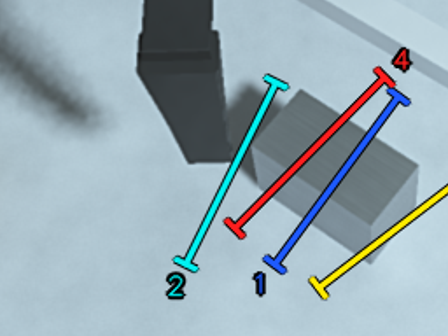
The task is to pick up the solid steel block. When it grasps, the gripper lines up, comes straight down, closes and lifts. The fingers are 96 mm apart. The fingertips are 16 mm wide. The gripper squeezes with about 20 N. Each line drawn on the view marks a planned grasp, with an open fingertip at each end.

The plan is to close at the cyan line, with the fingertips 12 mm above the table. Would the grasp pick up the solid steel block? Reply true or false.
false
